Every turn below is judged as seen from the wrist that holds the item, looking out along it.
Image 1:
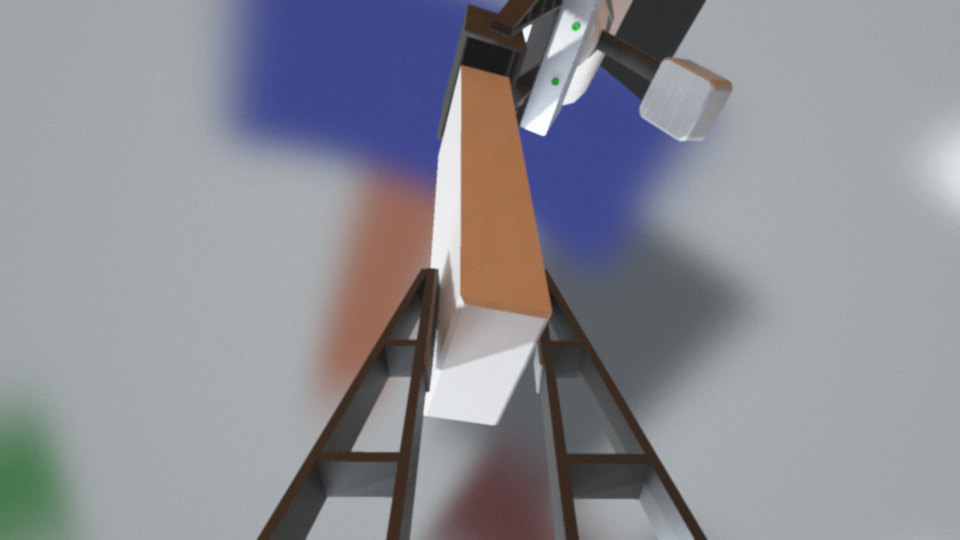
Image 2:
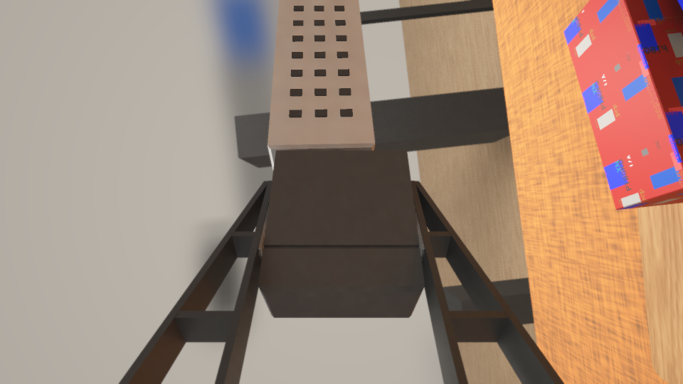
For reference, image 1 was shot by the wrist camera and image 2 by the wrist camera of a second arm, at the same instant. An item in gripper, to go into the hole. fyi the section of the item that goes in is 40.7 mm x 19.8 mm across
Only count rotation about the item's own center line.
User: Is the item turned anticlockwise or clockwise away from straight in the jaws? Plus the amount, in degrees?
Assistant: Clockwise, 15 degrees
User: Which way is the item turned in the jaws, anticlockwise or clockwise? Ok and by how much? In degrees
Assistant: Clockwise, 15 degrees
